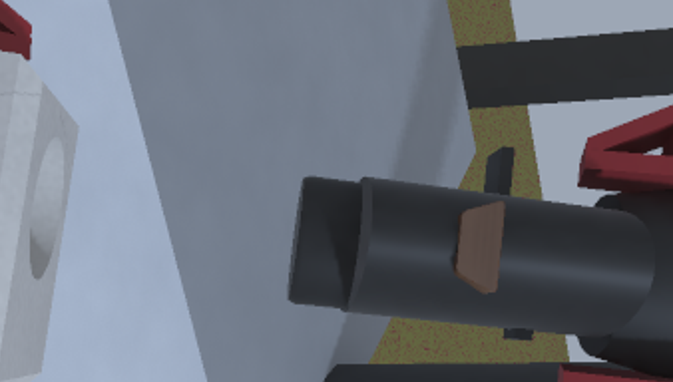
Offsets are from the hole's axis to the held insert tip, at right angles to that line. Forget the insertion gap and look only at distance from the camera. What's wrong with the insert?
Too far from the camera.
